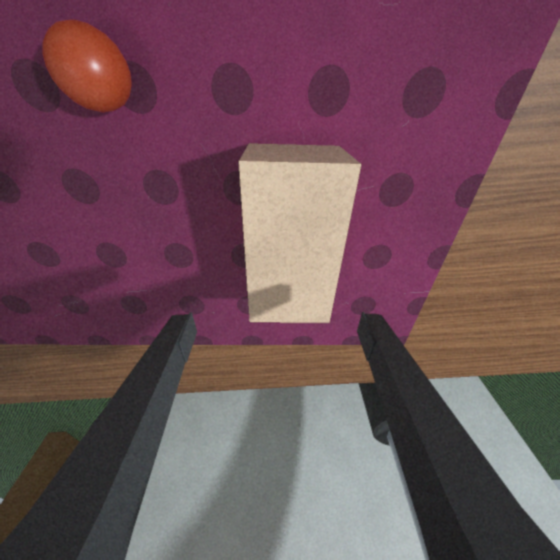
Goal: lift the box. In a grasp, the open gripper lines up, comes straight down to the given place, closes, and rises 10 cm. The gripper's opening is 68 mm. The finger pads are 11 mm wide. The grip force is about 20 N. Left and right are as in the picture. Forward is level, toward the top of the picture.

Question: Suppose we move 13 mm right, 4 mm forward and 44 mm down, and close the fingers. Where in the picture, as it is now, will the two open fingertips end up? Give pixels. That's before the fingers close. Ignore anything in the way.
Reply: (237, 257) and (362, 257)

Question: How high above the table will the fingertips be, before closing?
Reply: 38 mm

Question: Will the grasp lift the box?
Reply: Yes.

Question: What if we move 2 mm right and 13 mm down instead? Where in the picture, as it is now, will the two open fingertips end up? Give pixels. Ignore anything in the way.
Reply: (206, 301) and (355, 300)

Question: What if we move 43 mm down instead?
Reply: (215, 264) and (338, 264)

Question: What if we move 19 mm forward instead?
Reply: (184, 285) and (368, 285)

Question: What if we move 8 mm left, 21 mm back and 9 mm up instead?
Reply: (181, 372) and (338, 371)

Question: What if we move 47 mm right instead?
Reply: (307, 321) and (470, 320)

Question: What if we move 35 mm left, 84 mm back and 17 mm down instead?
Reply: (174, 392) and (276, 391)

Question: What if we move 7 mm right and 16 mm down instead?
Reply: (218, 297) and (365, 297)

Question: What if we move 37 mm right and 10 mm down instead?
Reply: (284, 305) and (436, 305)
